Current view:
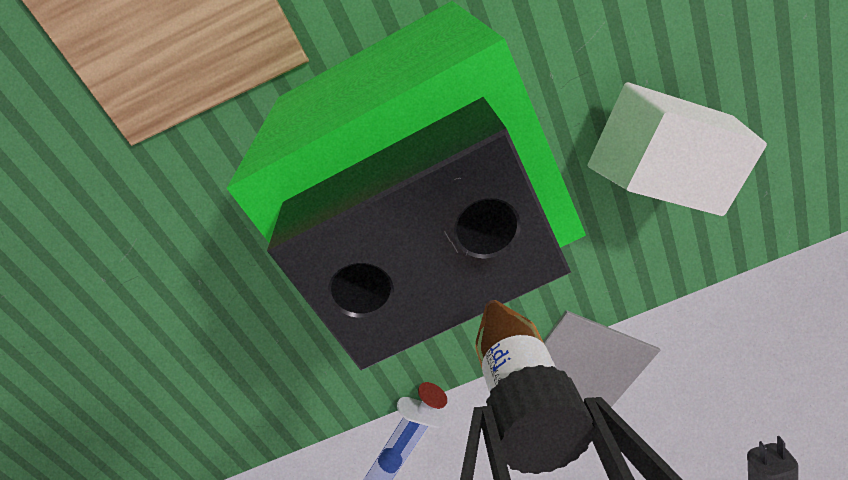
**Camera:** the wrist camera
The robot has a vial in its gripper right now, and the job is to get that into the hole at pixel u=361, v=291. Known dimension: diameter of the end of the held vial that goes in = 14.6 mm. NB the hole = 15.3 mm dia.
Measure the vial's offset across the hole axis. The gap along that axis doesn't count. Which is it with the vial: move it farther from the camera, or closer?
Move it closer to the camera, 4.8 mm.
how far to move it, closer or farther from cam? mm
closer, 4.8 mm
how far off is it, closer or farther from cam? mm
farther, 4.8 mm
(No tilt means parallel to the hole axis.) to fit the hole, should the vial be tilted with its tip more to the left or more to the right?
right
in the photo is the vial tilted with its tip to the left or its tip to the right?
left
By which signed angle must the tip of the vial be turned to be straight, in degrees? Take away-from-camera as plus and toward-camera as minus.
+2°
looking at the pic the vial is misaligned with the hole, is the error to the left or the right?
to the right
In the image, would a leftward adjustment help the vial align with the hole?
Yes
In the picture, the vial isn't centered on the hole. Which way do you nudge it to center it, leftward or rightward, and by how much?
Leftward, 32.0 mm
